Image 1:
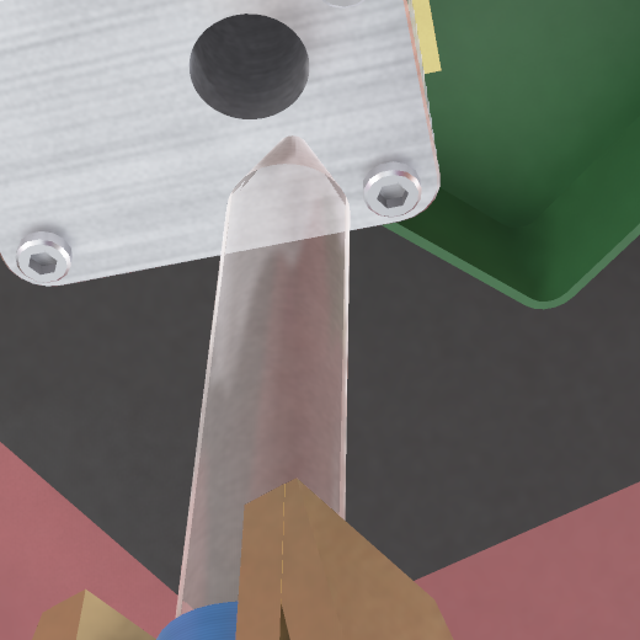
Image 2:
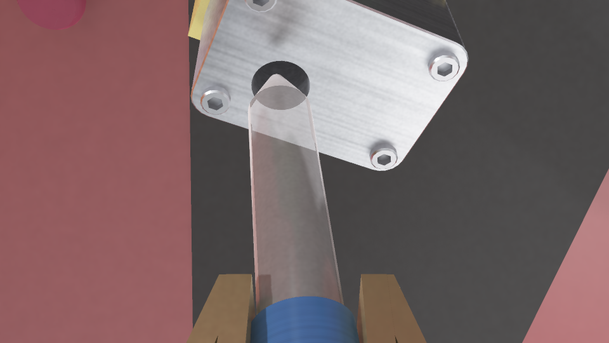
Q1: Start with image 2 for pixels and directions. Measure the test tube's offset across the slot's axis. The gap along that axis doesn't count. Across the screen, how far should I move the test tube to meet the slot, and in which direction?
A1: 0.9 mm to the right
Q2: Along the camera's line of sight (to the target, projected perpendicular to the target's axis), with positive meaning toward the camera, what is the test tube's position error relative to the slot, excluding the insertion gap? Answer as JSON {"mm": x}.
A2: {"mm": 6.5}
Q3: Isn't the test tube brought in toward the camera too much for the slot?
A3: Yes
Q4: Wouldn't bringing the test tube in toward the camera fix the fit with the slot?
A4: No
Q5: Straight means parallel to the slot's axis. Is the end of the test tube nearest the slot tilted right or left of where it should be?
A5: left
